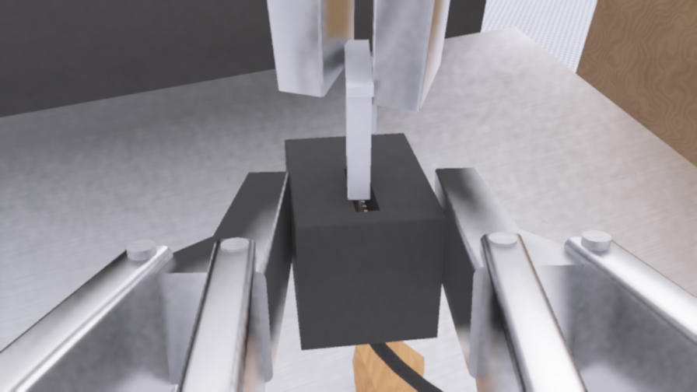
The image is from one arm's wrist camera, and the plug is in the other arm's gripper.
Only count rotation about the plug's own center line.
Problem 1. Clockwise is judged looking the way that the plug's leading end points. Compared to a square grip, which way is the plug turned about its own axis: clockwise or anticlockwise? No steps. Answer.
Anticlockwise
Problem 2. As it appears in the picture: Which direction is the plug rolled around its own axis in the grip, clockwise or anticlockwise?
Anticlockwise
